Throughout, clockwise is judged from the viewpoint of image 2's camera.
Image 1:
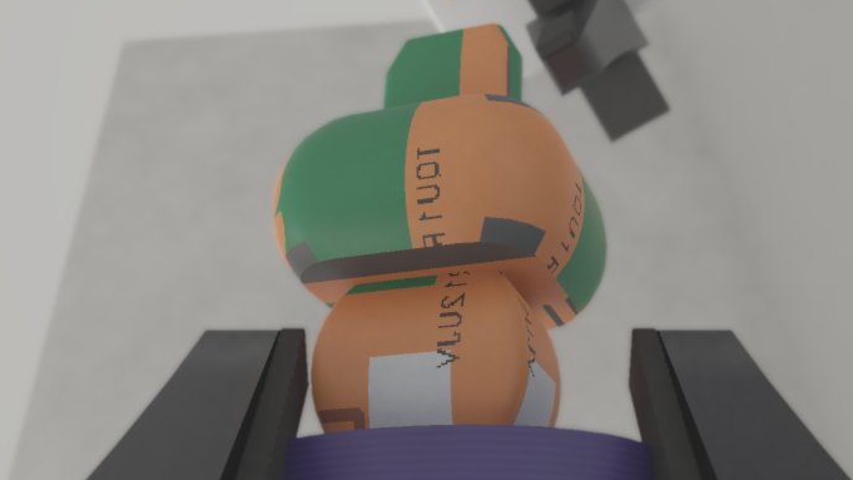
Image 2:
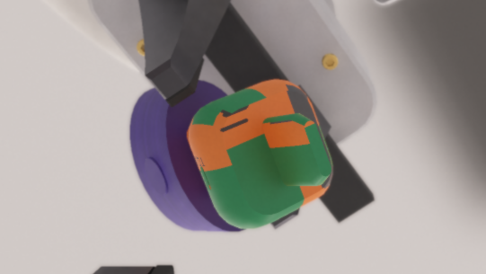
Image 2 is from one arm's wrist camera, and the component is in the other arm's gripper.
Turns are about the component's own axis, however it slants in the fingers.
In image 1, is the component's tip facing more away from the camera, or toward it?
away

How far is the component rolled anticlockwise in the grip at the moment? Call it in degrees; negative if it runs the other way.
-20.0
